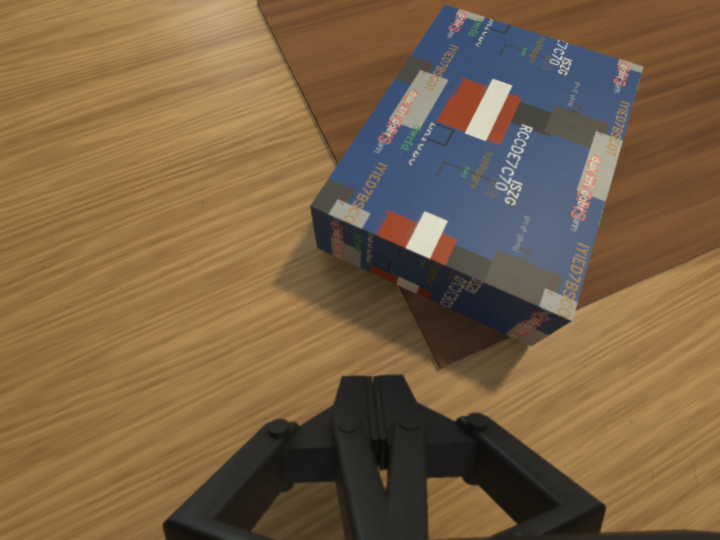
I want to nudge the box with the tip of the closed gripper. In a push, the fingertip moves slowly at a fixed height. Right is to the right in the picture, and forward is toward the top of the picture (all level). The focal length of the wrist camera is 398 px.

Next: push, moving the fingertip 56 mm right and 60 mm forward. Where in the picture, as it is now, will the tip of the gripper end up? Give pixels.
(531, 211)

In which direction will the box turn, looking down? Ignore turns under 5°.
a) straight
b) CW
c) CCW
c

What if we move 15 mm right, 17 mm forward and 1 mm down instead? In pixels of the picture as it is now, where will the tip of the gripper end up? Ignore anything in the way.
(422, 331)
